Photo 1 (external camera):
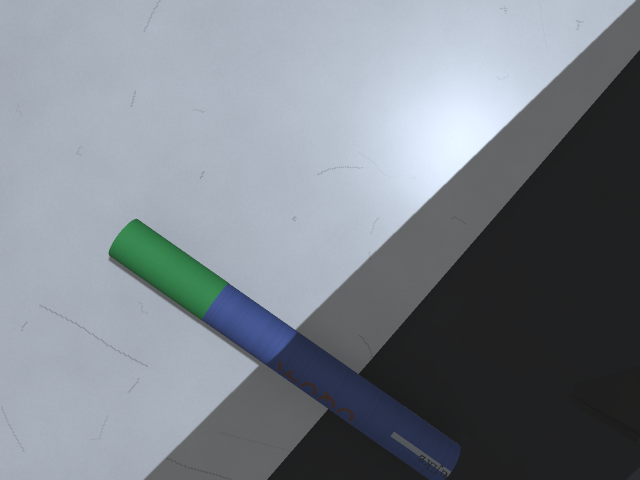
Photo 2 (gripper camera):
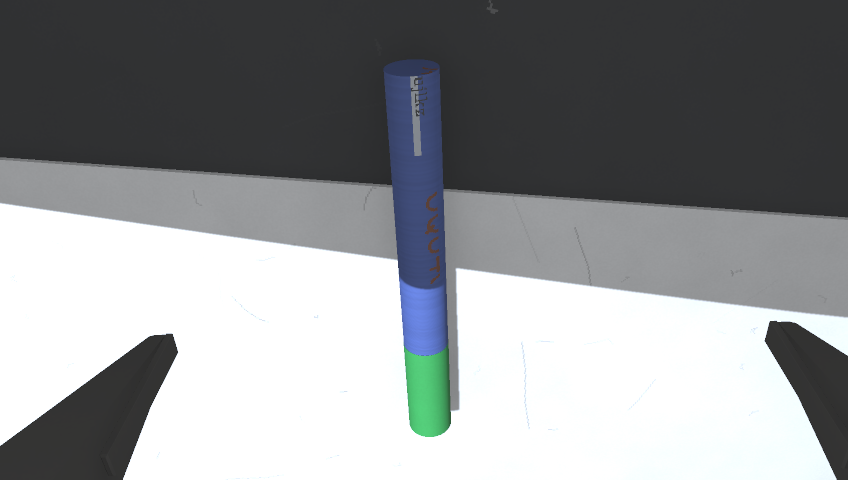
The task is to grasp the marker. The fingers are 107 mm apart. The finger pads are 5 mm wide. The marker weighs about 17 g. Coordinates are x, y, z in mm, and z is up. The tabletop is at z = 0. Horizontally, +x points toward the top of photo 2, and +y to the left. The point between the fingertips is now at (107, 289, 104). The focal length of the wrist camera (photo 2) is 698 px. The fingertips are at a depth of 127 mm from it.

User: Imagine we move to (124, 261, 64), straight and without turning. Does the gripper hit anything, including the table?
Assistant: No.
